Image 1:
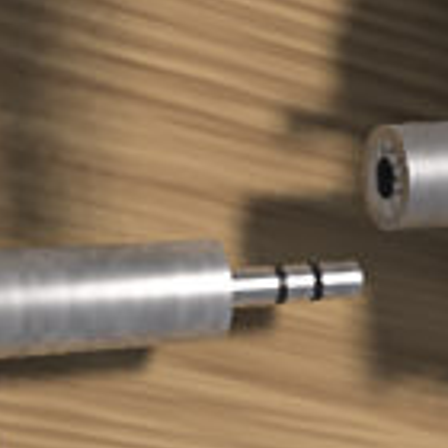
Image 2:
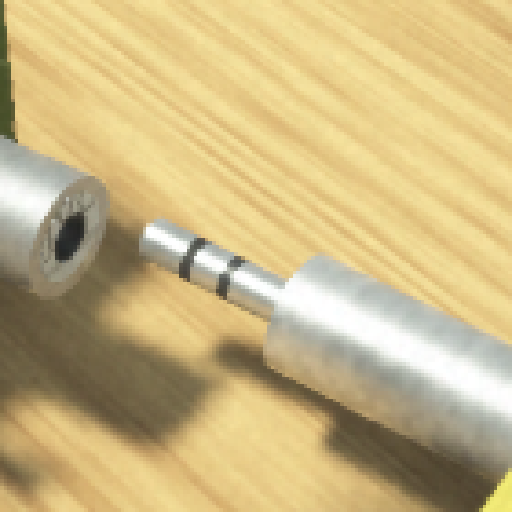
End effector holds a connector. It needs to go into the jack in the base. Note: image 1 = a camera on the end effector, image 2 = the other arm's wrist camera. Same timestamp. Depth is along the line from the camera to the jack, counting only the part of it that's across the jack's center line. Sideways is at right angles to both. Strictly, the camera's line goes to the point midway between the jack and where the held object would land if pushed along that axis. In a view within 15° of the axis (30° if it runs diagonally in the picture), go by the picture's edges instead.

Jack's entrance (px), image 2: (69, 237)
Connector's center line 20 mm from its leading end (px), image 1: (152, 293)
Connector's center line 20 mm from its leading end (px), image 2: (366, 344)
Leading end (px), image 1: (359, 279)
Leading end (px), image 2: (147, 236)
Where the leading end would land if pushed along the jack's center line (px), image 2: (145, 235)
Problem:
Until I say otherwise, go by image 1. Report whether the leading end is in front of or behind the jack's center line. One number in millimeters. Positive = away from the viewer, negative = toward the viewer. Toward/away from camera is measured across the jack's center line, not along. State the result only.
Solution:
6.6
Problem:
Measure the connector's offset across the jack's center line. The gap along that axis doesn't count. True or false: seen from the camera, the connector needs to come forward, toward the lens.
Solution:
True
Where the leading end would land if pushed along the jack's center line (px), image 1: (361, 279)
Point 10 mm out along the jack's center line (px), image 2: (181, 287)
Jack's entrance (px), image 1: (385, 178)
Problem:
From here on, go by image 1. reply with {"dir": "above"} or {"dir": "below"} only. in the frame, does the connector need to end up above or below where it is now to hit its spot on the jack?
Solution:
{"dir": "above"}
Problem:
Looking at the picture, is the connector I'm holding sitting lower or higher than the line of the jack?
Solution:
lower
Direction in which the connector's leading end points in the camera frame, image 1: [0.94, -0.07, 0.33]
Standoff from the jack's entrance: 0.2 mm
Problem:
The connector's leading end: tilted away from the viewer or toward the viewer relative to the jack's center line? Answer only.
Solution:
Toward
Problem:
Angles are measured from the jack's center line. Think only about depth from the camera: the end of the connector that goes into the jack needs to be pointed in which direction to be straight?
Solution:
Away from the camera
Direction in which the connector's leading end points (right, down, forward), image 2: [-0.85, -0.34, 0.40]
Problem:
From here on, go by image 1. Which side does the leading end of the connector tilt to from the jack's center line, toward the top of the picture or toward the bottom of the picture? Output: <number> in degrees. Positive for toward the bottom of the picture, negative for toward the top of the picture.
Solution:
0.7
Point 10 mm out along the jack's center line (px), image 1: (282, 184)
